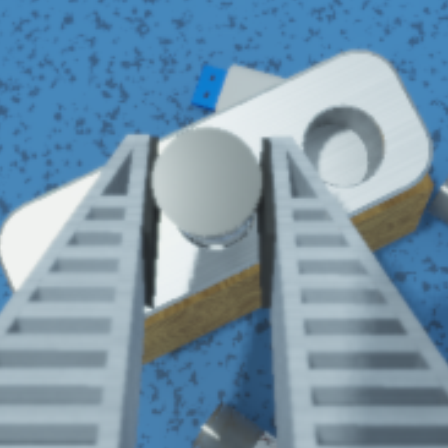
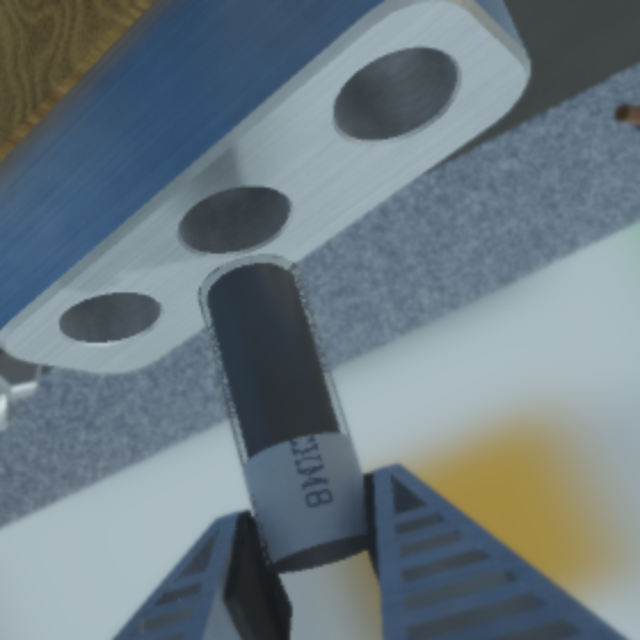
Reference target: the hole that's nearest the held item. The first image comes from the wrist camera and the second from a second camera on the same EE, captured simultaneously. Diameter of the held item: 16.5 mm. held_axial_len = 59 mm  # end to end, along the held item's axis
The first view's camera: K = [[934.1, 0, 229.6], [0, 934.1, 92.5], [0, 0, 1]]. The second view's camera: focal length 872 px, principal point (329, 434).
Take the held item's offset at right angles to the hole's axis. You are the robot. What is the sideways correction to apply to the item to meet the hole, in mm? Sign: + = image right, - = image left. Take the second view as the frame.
+0.7 mm

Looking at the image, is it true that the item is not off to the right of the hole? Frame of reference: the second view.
Yes

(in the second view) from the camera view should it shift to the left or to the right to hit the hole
to the right
